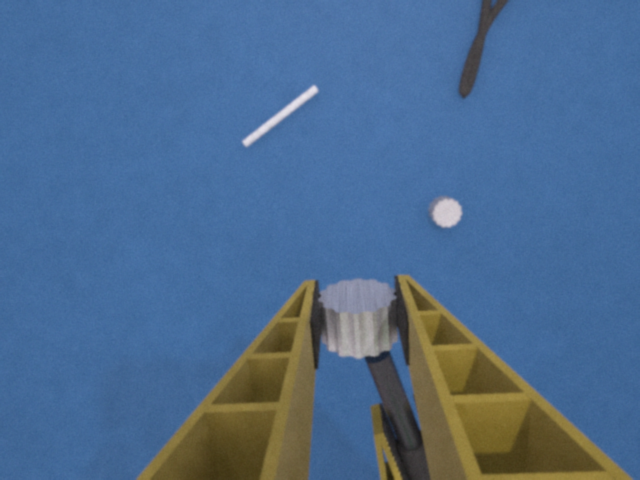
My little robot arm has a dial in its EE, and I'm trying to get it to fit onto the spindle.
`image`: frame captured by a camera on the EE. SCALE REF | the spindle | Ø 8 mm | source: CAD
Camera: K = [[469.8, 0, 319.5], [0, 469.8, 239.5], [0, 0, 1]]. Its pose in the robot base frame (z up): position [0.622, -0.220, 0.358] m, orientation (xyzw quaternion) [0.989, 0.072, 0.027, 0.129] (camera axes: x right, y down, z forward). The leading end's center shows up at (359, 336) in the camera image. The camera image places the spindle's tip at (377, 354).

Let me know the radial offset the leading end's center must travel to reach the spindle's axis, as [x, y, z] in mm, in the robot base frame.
[2.3, 1.4, -2.0]

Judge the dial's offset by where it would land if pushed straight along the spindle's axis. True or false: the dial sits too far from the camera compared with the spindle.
False

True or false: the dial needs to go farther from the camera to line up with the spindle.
True

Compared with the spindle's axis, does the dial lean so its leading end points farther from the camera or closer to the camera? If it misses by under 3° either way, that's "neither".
neither

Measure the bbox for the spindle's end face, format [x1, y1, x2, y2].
[364, 346, 390, 363]

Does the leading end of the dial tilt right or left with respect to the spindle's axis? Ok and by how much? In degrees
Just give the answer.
16° left

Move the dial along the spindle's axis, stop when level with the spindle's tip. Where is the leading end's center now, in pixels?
(369, 361)

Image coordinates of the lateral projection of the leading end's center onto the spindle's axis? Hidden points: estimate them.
(367, 329)

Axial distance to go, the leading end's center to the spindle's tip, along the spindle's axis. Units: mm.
9.1 mm

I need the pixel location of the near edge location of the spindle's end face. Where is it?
(380, 361)

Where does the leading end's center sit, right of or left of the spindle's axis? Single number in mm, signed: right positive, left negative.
-2.9

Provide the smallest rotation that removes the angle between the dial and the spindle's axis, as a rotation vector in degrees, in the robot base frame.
[-1, -1, 16]

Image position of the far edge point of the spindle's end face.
(374, 348)
